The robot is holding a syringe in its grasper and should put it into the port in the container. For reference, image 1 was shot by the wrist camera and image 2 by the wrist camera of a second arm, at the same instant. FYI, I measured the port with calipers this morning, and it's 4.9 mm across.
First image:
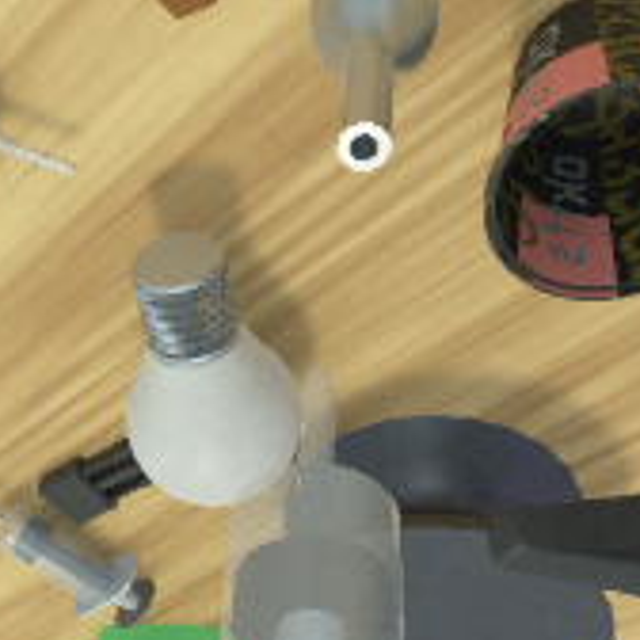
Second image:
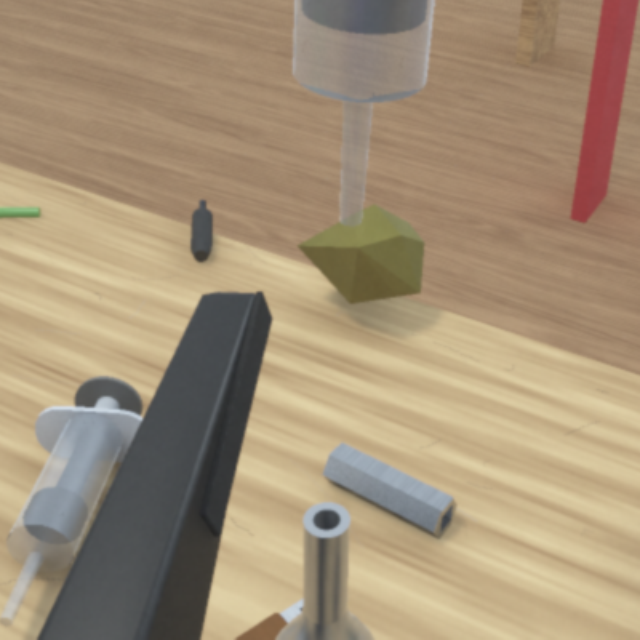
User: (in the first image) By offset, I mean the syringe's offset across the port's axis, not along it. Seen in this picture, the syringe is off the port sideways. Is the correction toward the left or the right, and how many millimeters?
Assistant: Toward the right, 4 mm
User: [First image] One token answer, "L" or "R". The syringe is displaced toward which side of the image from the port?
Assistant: L
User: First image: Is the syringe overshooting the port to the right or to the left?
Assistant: left
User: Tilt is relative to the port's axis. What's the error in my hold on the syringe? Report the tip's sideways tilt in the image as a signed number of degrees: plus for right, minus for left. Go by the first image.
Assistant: -3°
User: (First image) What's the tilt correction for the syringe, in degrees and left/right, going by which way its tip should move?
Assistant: 3° right
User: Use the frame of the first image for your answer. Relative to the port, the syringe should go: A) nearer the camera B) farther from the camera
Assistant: B
